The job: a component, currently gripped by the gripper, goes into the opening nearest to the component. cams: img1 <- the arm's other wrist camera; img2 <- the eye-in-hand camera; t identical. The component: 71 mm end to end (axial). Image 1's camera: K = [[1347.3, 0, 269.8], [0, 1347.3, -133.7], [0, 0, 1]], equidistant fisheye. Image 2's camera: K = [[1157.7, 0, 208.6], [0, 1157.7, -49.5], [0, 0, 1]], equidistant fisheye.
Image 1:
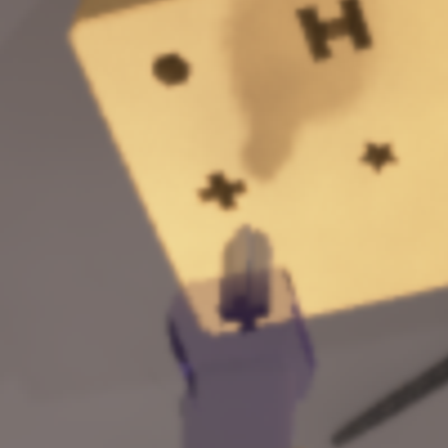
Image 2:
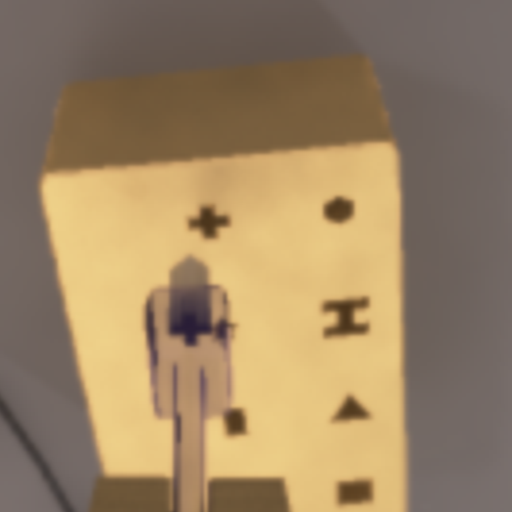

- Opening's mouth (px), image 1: (222, 192)
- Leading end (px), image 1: (248, 234)
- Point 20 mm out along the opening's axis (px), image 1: (212, 284)
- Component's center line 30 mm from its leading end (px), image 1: (239, 385)
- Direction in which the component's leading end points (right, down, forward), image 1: [0.02, -0.39, 0.92]
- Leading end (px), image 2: (190, 263)
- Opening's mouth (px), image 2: (208, 223)
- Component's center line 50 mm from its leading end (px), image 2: (189, 493)
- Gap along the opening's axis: 7 mm
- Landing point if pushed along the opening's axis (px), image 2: (190, 240)
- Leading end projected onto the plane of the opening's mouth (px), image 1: (250, 205)
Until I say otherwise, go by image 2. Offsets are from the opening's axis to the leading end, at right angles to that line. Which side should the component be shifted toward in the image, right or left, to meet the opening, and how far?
Right, 3 mm
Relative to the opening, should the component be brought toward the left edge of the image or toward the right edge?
It should be brought toward the right edge.
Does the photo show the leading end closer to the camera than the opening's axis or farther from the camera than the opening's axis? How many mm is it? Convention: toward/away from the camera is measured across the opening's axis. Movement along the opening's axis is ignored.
Farther, 4 mm
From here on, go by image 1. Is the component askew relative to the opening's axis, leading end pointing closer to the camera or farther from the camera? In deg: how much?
Farther, 1°
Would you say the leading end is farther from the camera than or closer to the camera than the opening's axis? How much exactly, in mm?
Farther, 2 mm
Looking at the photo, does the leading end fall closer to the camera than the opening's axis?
No
